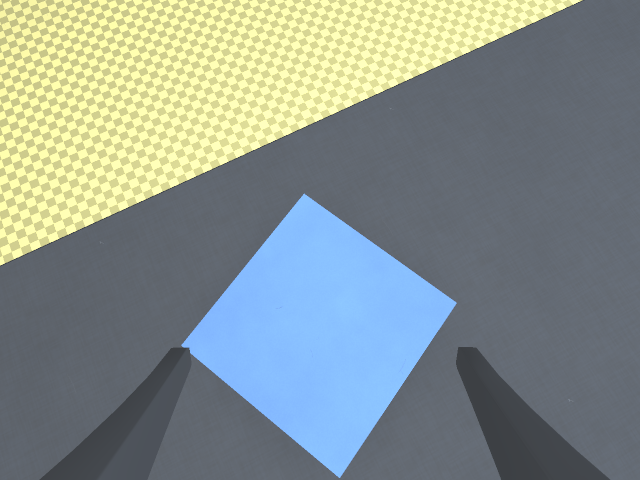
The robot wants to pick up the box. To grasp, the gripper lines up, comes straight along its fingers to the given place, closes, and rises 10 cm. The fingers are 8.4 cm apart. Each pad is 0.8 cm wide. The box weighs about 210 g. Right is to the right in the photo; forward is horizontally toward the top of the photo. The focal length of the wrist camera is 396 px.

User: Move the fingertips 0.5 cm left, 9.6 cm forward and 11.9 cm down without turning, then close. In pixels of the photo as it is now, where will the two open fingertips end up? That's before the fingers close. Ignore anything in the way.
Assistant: (252, 197) and (378, 196)

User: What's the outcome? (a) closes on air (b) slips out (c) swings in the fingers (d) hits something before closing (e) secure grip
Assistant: b
